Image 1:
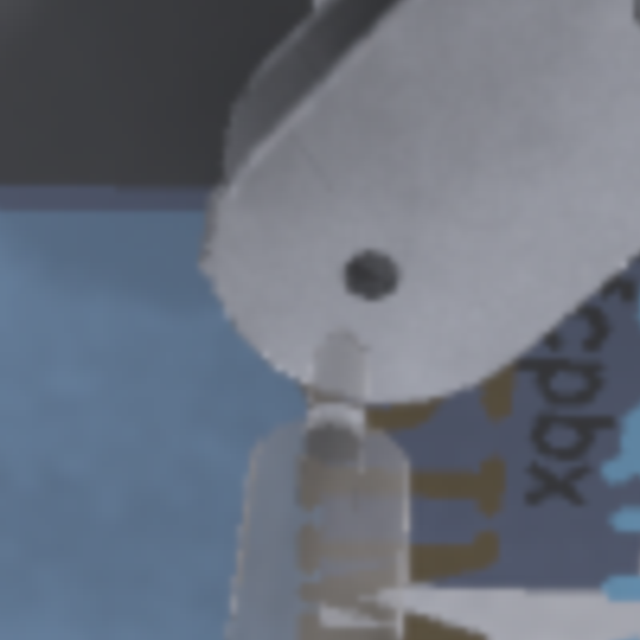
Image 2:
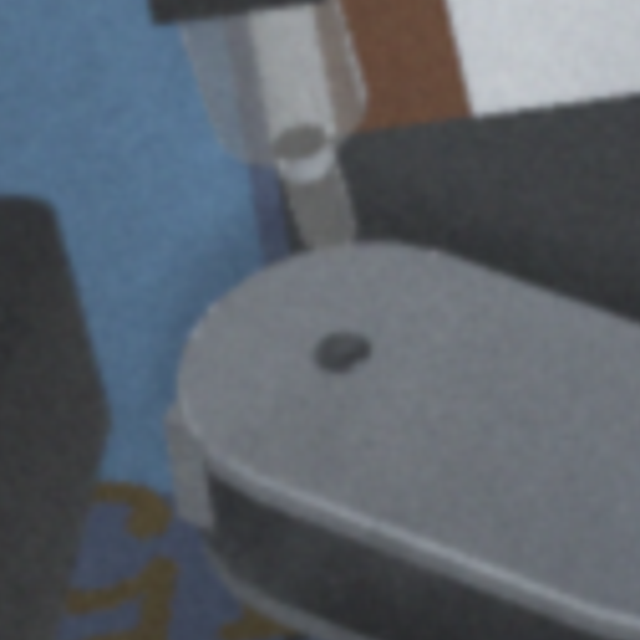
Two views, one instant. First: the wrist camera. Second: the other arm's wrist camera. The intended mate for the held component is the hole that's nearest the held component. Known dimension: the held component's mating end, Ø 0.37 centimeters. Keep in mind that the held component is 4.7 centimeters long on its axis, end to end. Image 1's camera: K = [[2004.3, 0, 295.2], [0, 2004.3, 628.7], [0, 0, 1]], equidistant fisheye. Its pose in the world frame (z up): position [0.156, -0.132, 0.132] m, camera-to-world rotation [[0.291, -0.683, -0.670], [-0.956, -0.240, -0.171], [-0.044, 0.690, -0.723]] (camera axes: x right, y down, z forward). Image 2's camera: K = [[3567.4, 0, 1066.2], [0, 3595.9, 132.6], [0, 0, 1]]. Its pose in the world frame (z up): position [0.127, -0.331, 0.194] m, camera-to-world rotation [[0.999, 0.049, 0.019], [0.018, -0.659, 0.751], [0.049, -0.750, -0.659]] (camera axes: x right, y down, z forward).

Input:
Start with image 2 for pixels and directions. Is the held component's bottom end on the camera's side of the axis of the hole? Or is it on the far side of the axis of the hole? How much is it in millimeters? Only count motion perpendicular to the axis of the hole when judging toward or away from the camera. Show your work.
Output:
Image 2: tip at (335, 249), hole at (342, 352)
Image 1: tip at (343, 337), hole at (371, 275)
Let g be the gap along the axis, d the offset away from image 2's camera, and s the offset to the right in image 2
s ≈ 0.3 mm
In image 2 it looks 7.1 mm out along the axis: 0.71 g + 0.7 d = 7.1
In image 1 it looks -1.7 mm across the axis (right is positive): -1.0 d + 0.05 s = -1.7
Solving: g = 8.3 mm, d = 1.7 mm
Answer: 1.7 mm to the far side

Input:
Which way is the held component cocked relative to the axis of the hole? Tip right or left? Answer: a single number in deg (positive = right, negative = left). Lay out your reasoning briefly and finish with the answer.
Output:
Tip at (335, 249)
10 mm back along its center line: (299, 140)
If it were straight, that would be at (322, 139)
The difference has a component of 22.1 px left
At about 15.21 px/mm, that's 22.1 / 15.21 = 1.5 mm
Its tail end leans asin(1.5 / 10) = 9° that way, so its tip points right
Answer: +9

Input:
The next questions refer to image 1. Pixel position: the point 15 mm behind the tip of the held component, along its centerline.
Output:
(327, 505)

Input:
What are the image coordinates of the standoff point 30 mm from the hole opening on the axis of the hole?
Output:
(363, 560)

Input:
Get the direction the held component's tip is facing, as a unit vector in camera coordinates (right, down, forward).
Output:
[0.08, -0.79, 0.61]

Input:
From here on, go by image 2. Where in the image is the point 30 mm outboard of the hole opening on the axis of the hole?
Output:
(302, 20)

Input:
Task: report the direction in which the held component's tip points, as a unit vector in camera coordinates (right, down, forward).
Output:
[0.10, 0.75, 0.66]

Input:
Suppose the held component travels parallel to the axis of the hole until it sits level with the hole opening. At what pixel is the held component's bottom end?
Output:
(345, 334)

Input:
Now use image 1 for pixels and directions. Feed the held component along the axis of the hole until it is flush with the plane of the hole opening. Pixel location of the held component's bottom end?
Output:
(346, 270)

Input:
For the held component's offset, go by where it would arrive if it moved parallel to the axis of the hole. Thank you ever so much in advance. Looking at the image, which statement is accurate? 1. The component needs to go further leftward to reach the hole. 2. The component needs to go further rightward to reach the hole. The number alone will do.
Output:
2
